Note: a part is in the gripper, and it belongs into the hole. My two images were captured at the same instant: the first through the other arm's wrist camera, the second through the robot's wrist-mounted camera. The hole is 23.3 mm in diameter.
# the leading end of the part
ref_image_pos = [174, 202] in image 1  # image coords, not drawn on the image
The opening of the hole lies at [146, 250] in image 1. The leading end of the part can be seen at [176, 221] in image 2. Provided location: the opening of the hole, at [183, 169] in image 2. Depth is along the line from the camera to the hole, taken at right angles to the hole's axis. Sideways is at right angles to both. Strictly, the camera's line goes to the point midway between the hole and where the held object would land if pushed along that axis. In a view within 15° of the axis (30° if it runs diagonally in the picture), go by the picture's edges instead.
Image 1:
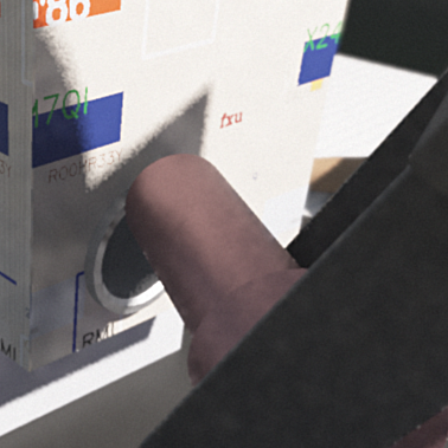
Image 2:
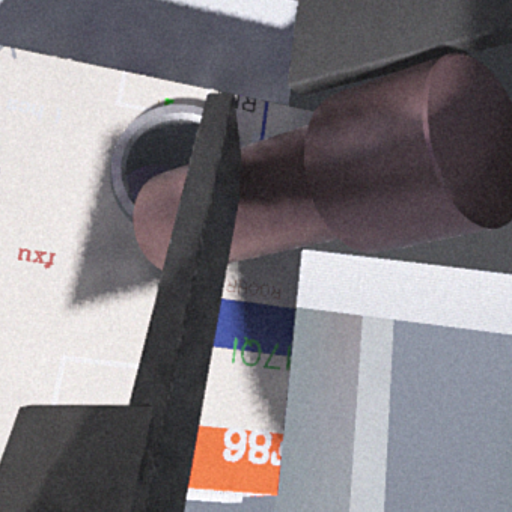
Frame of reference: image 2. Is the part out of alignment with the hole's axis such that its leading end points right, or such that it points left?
Left

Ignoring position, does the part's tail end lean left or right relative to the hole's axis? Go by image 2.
Right

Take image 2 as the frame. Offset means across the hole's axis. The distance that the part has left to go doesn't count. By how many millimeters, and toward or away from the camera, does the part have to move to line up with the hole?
12.4 mm away from the camera.

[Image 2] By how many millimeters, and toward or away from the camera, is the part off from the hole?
12.4 mm toward the camera.

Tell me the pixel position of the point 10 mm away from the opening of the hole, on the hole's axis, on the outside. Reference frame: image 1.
[181, 269]

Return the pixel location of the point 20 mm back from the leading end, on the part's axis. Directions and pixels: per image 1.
[209, 251]

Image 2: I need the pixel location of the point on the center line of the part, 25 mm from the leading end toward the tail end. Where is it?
[261, 198]

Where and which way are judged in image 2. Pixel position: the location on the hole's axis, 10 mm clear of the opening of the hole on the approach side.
[192, 153]

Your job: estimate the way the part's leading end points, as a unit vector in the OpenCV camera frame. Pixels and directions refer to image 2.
[-0.76, 0.28, 0.59]

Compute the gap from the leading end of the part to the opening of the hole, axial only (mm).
5.8

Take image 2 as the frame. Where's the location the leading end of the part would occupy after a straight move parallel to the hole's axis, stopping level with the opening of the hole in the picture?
[171, 229]

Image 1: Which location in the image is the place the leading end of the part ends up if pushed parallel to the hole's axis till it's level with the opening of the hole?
[153, 192]

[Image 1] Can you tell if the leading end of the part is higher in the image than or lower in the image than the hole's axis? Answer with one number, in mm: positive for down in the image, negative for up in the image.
-11.1

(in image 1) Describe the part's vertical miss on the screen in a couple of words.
Too far up
